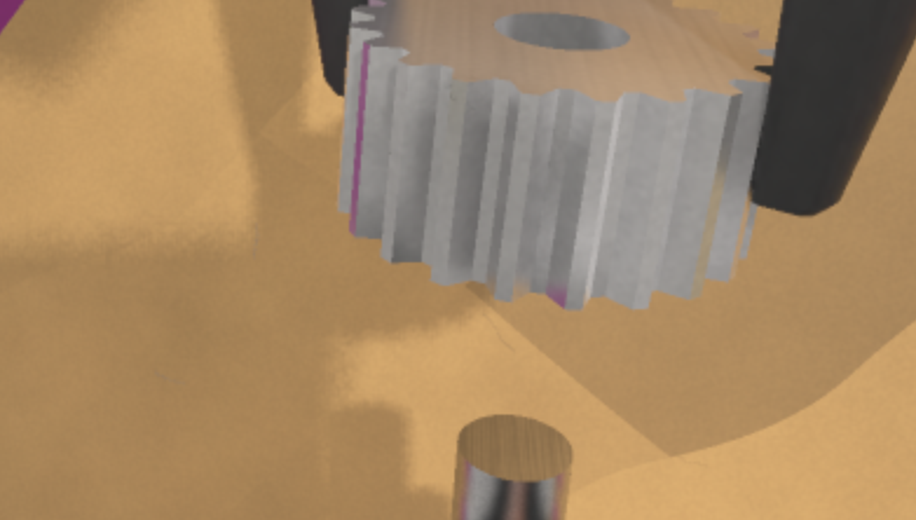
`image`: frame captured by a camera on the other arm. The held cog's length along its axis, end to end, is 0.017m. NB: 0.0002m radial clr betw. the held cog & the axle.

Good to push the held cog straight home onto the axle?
Not yet. Swing the held cog's tail end 2° left, pivoting on its leading end. Shift the held cog 3 mm towards the camera. Then guide it straight on.
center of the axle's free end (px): [514, 446]
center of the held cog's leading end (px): [535, 212]
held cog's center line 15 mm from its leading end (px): [557, 55]
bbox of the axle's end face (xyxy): [457, 414, 573, 481]
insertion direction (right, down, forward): [0.00, 0.92, 0.39]
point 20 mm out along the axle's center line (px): [533, 262]

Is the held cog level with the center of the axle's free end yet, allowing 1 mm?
no
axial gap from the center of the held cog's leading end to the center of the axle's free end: 24 mm
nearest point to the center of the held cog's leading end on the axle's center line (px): [537, 225]
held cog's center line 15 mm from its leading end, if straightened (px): [551, 55]
